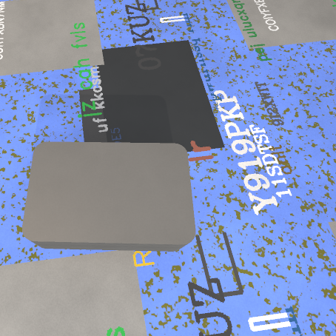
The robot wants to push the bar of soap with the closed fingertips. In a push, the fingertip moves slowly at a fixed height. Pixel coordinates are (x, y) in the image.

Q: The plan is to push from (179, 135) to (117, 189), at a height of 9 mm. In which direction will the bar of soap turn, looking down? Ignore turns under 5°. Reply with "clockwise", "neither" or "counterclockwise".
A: clockwise
